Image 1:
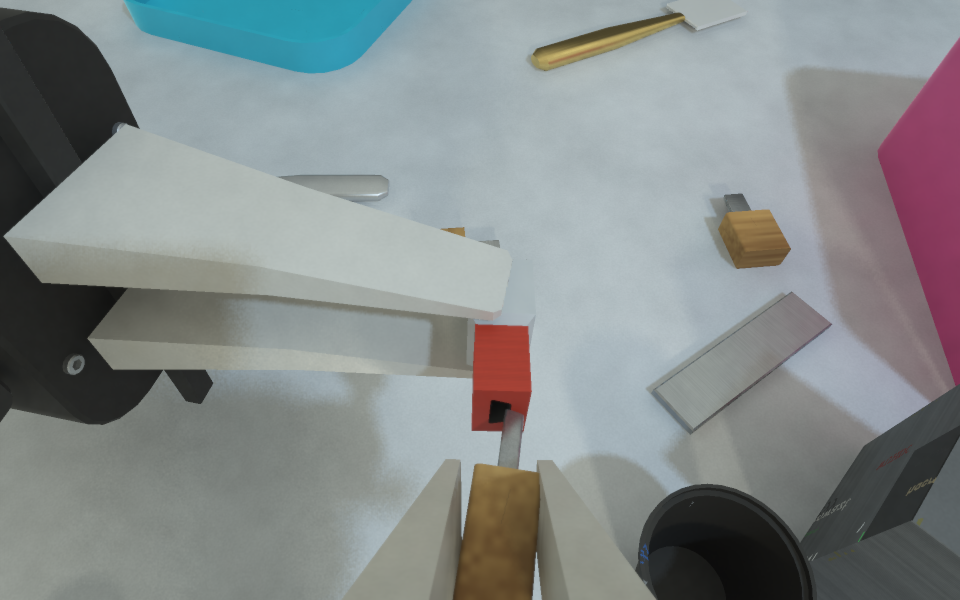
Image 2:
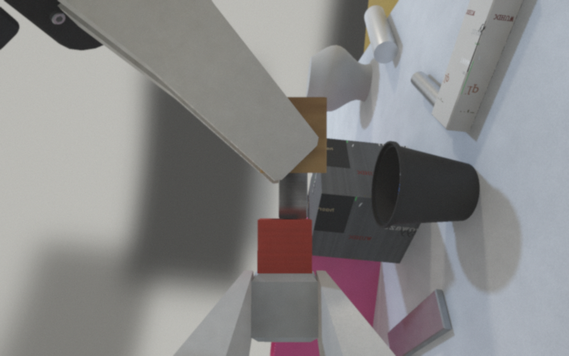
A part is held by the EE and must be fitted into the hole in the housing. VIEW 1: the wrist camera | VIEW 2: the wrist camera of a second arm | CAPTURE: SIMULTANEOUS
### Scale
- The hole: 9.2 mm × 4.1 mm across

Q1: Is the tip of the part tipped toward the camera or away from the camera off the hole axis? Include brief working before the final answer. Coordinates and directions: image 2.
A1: If it were straight, the part would be seen about 88° from end-on
It's seen about 80° from end-on
Its tail end leans 88 - 80 = 8° toward the camera, so its tip points away from the camera
=> away
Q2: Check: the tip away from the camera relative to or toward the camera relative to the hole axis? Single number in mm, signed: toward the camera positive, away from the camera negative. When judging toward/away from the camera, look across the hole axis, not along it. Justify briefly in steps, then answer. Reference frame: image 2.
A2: Image 2: tip at (292, 217), hole at (284, 219)
Image 1: tip at (513, 421), hole at (499, 412)
Let g be the gap along the axis, d the offset away from image 2's camera, and s the offset to the right in image 2
s ≈ 2.5 mm
In image 2 it looks 0.5 mm out along the axis: 1.0 g + 0.04 d = 0.5
In image 1 it looks 2.6 mm across the axis (right is positive): 1.0 d - 0.08 s = 2.6
Solving: g = 0.4 mm, d = 2.8 mm
=> -2.8
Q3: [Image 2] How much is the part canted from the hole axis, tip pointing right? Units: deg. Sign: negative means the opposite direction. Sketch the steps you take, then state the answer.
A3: Tip at (292, 217)
30 mm back along its center line: (292, 121)
If it were straight, that would be at (292, 123)
The difference has a component of 0.1 px left
At about 3.16 px/mm, that's 0.1 / 3.16 = 0.0 mm
Its tail end leans asin(0.0 / 30) = 0° that way
=> 0
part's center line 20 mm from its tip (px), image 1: (500, 522)
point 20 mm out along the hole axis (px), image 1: (501, 516)
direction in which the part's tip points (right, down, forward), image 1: [0.15, -0.75, 0.65]
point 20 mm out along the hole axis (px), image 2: (284, 154)
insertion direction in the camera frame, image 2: [0.00, 1.00, -0.08]
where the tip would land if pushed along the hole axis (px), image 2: (292, 218)
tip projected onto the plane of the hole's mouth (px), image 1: (513, 419)
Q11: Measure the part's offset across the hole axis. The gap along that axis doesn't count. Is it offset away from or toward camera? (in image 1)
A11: Away
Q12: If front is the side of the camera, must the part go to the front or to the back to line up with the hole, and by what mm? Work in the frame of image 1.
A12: To the front, 2.8 mm.
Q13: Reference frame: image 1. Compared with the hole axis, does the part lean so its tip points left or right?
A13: right
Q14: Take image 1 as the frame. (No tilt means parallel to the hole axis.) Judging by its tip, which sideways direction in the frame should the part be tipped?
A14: Left
